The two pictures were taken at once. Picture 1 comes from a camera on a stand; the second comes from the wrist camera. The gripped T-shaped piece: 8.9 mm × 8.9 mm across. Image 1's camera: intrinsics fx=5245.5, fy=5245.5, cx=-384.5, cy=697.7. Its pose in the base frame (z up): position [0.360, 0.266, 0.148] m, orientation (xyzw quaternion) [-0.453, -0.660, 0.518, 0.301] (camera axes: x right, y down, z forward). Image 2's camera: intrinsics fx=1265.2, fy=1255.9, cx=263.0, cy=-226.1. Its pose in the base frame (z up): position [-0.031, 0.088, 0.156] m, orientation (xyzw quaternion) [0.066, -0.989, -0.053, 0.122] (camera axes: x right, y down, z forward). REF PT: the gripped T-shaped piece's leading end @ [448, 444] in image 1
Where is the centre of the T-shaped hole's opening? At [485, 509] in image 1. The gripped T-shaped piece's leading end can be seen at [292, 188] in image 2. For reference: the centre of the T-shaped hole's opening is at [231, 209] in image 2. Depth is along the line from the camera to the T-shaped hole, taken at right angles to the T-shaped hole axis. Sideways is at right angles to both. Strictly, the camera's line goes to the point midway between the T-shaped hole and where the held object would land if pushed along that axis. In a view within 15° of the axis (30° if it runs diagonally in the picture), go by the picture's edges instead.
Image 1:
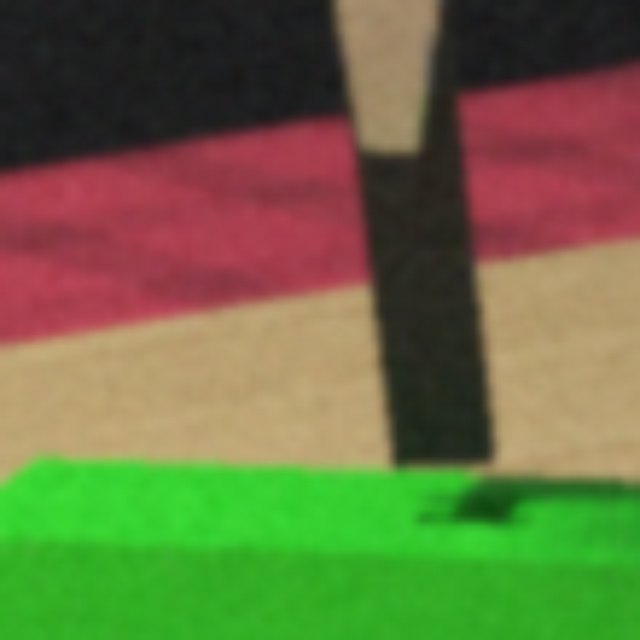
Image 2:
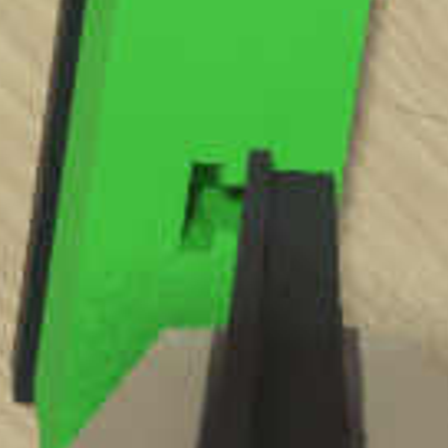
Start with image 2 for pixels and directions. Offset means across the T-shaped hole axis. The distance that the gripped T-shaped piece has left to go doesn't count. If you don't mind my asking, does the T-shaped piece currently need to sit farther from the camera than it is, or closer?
farther

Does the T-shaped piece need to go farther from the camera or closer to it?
Farther from the camera, by 1.0 mm.

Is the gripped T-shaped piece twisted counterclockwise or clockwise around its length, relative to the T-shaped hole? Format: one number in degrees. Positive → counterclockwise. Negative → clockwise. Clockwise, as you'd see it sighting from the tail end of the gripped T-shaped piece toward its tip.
+9

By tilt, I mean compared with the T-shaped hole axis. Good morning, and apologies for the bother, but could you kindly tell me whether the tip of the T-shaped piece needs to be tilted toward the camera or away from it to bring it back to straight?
Toward

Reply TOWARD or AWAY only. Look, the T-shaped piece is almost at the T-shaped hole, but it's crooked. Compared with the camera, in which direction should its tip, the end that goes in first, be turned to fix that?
TOWARD

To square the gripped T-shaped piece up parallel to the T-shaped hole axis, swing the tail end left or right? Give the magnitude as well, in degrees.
13 degrees right

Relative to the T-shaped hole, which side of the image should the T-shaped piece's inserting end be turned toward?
Left
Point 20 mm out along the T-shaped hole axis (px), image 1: [479, 282]
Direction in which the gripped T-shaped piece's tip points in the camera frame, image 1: [0.18, 0.84, 0.51]
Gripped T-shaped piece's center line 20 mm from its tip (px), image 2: [289, 281]
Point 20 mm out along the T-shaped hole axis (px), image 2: [276, 307]
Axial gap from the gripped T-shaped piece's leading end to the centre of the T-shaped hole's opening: 4.4 mm
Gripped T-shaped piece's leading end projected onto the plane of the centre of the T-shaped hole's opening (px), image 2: [281, 171]
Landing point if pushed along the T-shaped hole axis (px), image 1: [449, 492]
